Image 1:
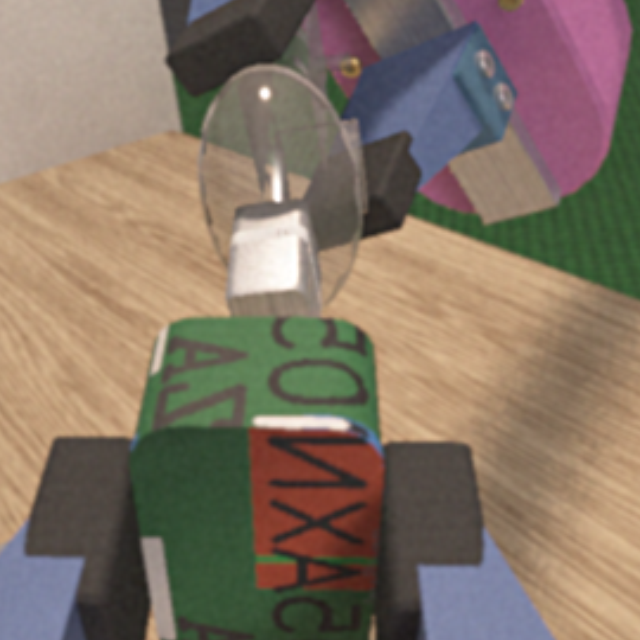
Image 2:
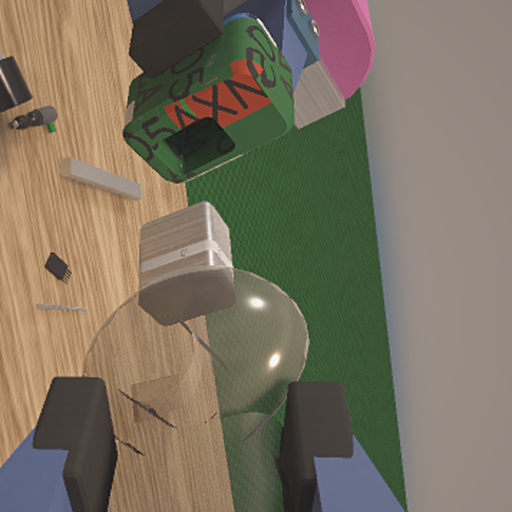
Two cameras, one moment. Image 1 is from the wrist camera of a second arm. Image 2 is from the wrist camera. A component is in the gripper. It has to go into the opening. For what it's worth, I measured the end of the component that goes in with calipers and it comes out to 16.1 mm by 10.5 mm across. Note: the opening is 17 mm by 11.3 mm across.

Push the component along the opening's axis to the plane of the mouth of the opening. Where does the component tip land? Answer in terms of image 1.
(266, 467)

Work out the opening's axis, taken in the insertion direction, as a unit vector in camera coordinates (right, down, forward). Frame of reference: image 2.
[0.04, -0.87, 0.50]

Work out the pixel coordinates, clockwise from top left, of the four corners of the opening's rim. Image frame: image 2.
(147, 147), (210, 113), (239, 147), (178, 177)

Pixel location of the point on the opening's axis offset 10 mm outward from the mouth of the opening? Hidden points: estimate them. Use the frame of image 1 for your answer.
(260, 405)

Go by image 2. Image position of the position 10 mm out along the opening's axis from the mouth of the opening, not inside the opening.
(191, 181)

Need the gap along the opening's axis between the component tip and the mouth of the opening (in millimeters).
23.4 mm

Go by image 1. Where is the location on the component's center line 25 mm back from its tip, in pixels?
(280, 218)

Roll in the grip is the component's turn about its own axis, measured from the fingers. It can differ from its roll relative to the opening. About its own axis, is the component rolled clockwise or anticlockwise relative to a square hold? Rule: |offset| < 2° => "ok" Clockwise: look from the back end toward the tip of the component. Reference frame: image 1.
Anticlockwise

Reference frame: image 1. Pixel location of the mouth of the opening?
(255, 466)

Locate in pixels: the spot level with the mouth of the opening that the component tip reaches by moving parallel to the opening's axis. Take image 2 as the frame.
(189, 144)

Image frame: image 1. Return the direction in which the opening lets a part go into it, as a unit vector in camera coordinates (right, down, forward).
[-0.05, 0.62, -0.78]

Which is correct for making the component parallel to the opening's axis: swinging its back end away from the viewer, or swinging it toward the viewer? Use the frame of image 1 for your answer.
Away

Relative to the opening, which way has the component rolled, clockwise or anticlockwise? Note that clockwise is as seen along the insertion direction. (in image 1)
Clockwise

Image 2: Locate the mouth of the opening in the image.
(193, 147)

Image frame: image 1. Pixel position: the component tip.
(274, 335)

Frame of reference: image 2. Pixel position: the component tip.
(184, 227)

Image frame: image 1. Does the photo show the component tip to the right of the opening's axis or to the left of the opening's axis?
Right

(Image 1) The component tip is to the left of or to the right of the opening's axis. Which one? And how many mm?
Right, 1.2 mm

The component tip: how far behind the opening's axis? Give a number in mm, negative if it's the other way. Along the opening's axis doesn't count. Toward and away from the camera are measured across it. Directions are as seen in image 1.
0.0

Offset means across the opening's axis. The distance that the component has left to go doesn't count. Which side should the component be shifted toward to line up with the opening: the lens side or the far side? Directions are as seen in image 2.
the far side

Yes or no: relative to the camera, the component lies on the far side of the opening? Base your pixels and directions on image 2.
No
